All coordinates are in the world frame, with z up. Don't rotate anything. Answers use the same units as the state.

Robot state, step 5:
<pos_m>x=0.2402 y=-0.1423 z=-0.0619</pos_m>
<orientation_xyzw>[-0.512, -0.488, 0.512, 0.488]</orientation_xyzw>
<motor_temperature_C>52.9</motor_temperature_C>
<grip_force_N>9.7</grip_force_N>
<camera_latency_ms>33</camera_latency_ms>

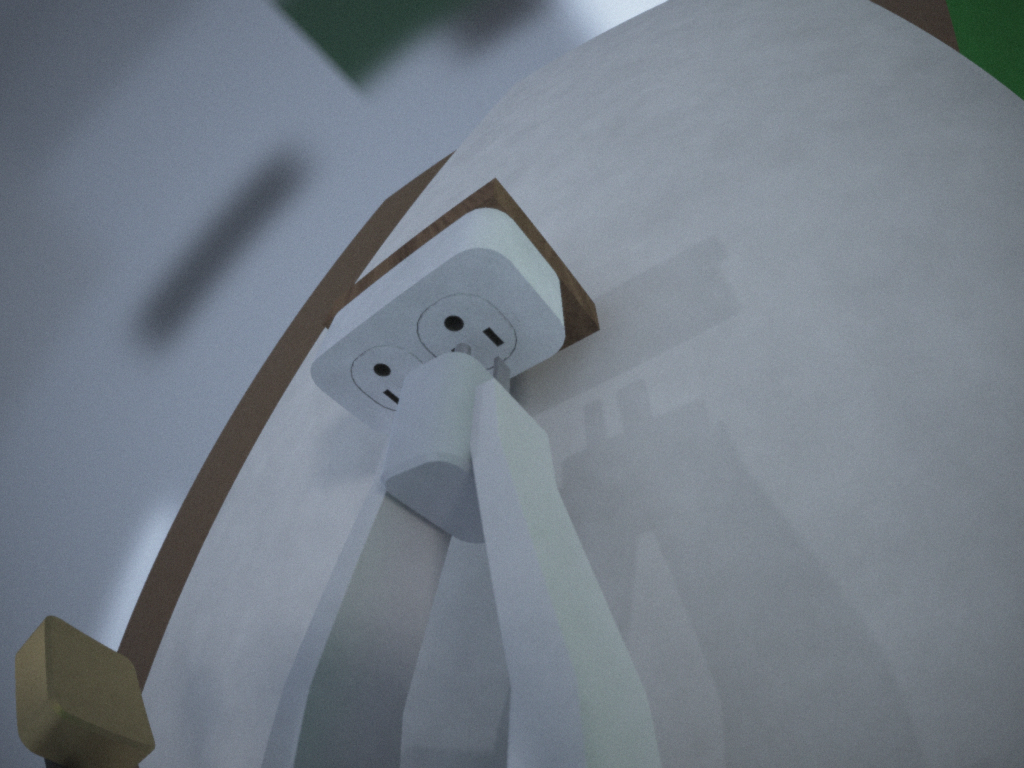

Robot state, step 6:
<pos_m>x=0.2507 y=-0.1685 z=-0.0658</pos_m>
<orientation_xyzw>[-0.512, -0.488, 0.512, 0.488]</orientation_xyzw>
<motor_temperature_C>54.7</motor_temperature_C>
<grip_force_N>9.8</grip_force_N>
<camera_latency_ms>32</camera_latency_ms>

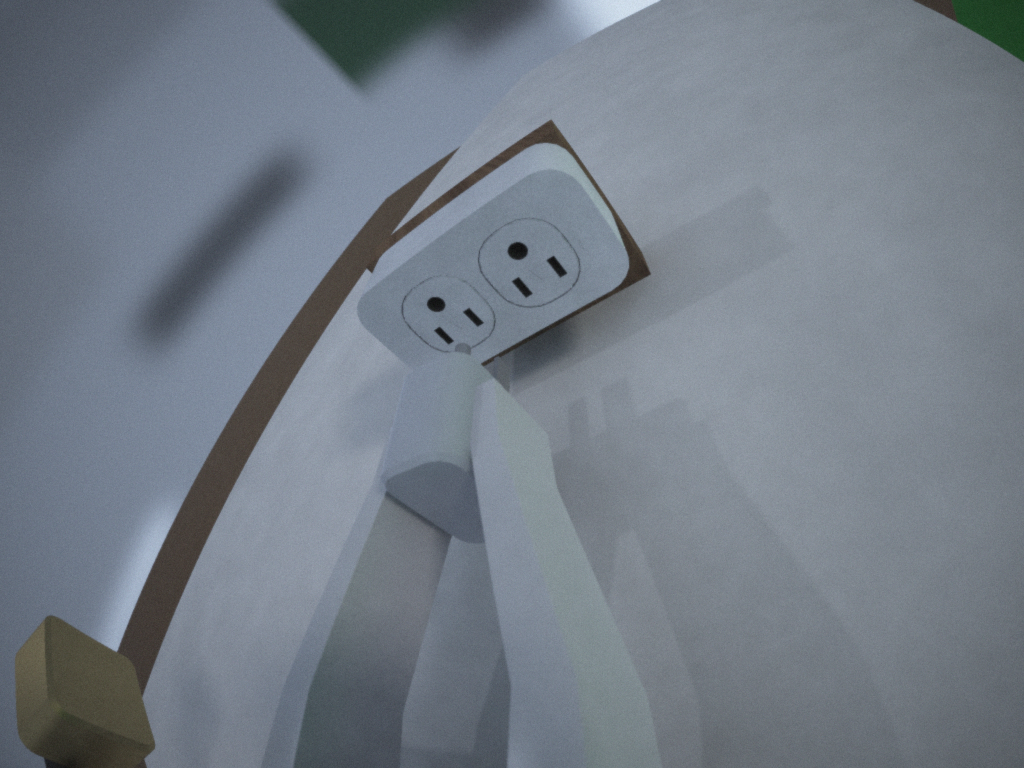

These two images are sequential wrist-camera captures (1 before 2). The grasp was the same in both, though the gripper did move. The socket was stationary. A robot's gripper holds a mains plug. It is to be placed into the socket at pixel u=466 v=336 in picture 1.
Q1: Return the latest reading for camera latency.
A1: 32 ms
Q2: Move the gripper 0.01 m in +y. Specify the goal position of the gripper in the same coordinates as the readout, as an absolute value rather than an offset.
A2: x=0.2507 y=-0.1585 z=-0.0658
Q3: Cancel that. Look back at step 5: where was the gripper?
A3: x=0.2402 y=-0.1423 z=-0.0619
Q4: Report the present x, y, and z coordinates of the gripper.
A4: x=0.2507 y=-0.1685 z=-0.0658
